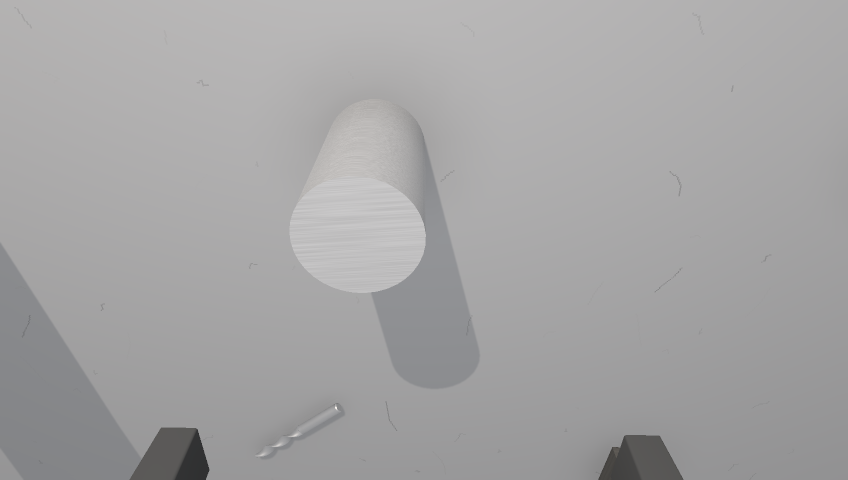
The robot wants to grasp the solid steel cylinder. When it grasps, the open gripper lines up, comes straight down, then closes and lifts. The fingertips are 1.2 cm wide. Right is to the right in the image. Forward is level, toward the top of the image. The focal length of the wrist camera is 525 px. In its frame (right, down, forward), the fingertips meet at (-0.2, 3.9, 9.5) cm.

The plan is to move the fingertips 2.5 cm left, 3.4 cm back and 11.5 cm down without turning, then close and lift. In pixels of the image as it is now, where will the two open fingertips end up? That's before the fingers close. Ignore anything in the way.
(263, 258) and (449, 262)

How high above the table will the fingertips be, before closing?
6.7 cm

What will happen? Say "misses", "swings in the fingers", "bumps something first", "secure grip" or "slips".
slips
